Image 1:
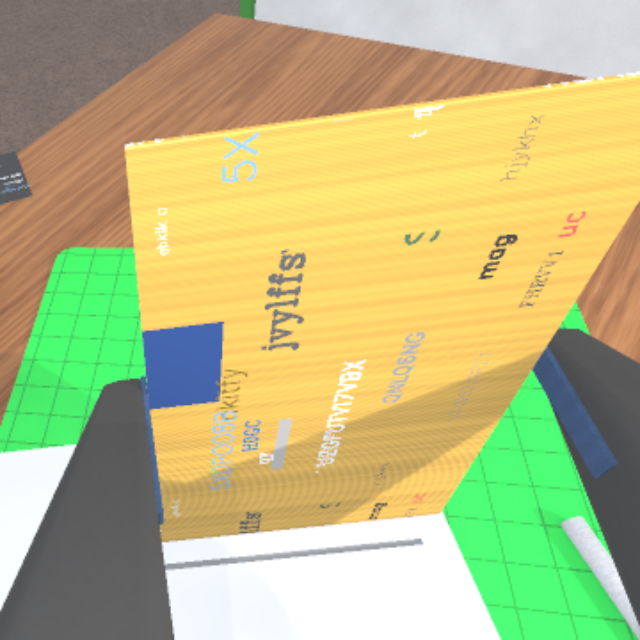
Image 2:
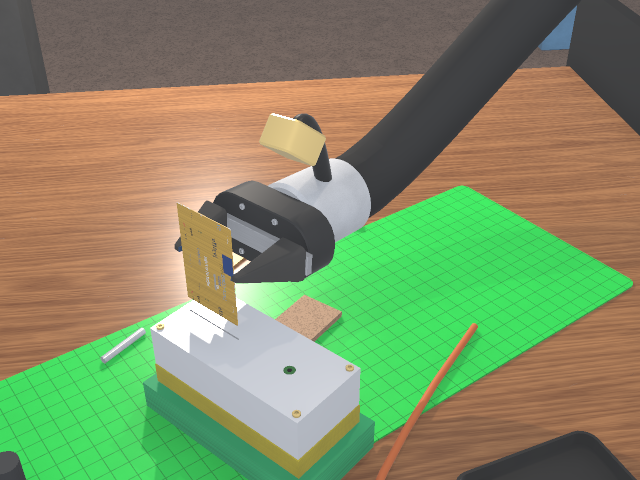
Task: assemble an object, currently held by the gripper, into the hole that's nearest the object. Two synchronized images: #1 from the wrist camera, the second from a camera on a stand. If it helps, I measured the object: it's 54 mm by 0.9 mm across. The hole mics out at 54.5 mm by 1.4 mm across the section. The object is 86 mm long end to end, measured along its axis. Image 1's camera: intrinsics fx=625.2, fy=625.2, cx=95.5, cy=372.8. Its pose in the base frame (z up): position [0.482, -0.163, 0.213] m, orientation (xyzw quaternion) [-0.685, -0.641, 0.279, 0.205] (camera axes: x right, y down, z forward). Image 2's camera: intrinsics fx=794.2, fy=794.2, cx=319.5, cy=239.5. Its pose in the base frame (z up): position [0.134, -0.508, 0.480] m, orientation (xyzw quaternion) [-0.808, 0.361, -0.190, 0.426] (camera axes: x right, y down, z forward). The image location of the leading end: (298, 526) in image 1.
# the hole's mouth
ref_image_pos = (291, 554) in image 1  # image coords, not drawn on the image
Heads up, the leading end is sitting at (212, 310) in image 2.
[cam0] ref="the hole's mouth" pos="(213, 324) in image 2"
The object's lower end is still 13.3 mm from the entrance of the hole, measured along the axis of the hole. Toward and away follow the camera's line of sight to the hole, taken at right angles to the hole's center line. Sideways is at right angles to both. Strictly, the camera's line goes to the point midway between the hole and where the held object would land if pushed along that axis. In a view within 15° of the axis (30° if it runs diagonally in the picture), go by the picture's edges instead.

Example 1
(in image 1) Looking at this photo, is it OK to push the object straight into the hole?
Yes. It's lined up and straight, so push it straight in.
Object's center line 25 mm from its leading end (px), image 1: (317, 458)
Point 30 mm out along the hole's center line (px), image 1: (311, 483)
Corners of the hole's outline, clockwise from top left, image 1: (168, 563), (416, 538), (418, 544), (168, 569)
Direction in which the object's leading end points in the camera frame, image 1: [0.12, 0.64, 0.76]
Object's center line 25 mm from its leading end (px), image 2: (209, 284)
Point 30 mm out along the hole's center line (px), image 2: (210, 293)
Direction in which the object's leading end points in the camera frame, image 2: [0.00, 0.82, 0.57]
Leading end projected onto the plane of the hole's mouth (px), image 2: (213, 324)
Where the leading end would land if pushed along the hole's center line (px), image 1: (290, 554)
